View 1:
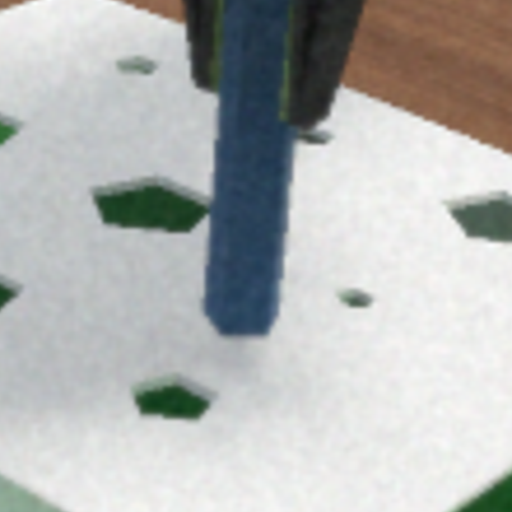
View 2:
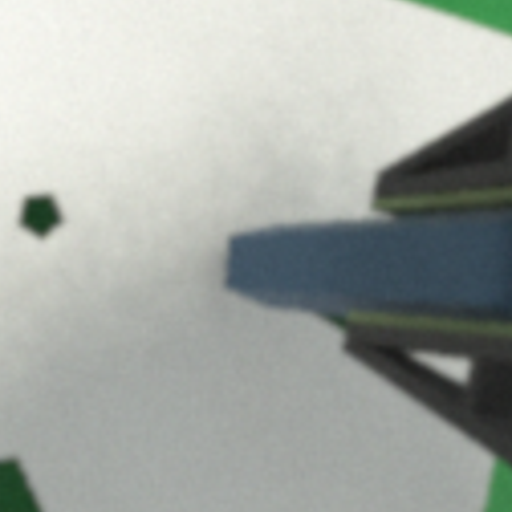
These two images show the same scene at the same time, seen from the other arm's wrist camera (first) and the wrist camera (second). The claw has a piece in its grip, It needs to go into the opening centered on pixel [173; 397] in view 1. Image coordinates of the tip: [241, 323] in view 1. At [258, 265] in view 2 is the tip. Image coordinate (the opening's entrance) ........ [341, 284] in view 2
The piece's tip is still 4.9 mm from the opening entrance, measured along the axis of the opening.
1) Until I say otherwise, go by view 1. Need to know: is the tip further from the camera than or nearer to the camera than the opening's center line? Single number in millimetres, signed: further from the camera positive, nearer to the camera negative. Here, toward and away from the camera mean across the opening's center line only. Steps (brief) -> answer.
View 1: tip at [241, 323], opening at [173, 397]
View 2: tip at [258, 265], opening at [341, 284]
Let g be the gap along the axis, d the offset away from view 1's camera, and s the offset to the right in view 1
s ≈ 7.1 mm
In view 1 it looks 9.3 mm out along the axis: 0.85 g + 0.53 d - 0.01 s = 9.3
In view 2 it looks -8.8 mm out along the axis: 0.42 g - 0.81 d - 0.4 s = -8.8
Solving: g = 4.9 mm, d = 9.9 mm
So: 9.9

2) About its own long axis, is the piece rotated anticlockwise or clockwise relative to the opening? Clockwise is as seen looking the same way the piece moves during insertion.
Anticlockwise

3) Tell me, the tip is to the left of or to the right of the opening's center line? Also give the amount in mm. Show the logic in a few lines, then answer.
Tip at [241, 323], opening at [173, 397]
Gap along the axis ≈ 4.9 mm
Pushed straight in, it lands at [237, 359]
Its miss has a component of 61.0 px to the right
Scale that way ≈ 8.64 px/mm
Offset = 61.0 / 8.64 = 7.1 mm
So: 7.1 mm right

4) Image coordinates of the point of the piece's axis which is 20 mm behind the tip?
[254, 169]

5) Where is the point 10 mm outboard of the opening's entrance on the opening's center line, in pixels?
[179, 322]

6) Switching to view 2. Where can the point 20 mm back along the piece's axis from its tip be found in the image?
[336, 266]

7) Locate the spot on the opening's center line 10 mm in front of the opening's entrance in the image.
[380, 285]

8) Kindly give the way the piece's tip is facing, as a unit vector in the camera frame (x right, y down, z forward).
[-0.32, -0.01, 0.95]

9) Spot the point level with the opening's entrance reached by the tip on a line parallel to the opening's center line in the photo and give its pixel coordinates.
[242, 265]

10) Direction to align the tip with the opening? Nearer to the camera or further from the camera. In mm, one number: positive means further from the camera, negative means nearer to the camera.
11.9

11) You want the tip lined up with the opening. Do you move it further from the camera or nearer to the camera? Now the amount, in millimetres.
11.9 mm further
